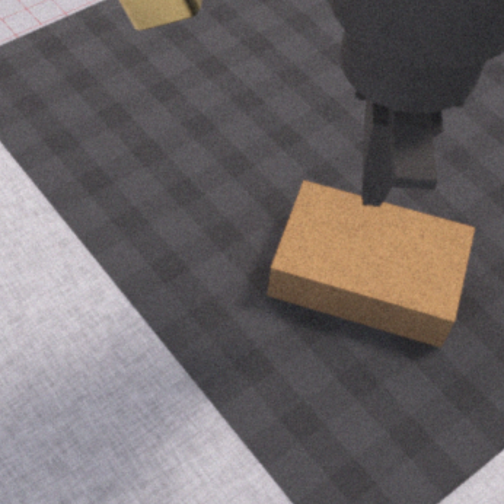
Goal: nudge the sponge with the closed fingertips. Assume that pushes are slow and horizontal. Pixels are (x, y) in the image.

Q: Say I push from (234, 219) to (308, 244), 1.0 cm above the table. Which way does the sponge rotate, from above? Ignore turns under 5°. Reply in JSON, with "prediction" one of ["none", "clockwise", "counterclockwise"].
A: {"prediction": "none"}
